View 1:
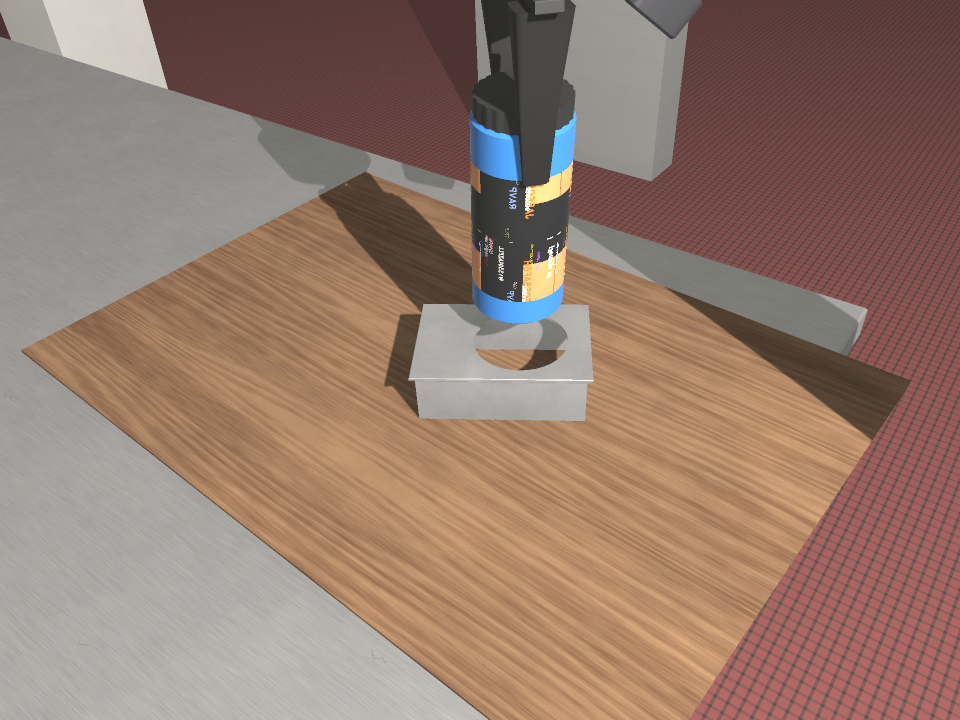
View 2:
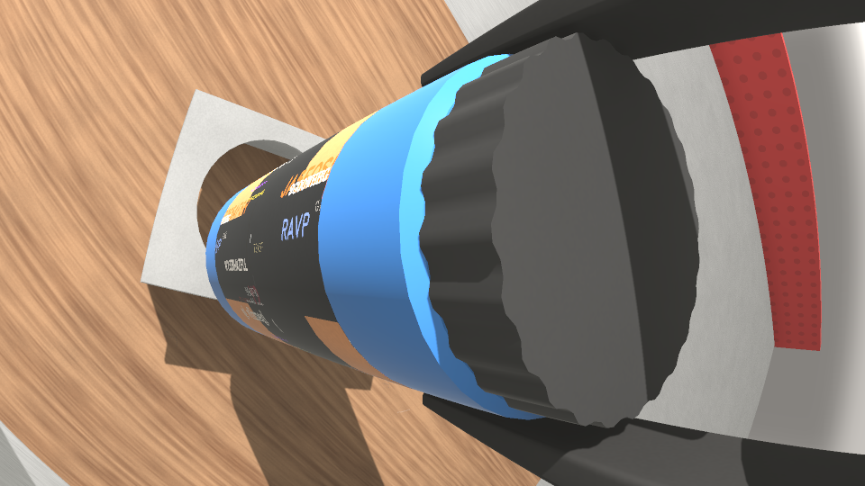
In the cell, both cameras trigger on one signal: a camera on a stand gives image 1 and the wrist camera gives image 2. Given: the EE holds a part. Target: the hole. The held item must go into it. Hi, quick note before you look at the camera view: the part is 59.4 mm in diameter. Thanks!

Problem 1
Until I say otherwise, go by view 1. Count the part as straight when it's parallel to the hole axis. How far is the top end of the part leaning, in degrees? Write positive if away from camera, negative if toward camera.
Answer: -3°
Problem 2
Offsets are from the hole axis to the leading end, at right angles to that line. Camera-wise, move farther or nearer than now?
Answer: Nearer
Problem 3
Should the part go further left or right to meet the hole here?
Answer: right
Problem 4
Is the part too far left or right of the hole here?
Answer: left
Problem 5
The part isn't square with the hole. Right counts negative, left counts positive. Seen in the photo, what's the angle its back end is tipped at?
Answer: -2°
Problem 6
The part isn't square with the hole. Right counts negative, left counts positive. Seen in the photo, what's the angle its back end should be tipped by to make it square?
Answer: 2°
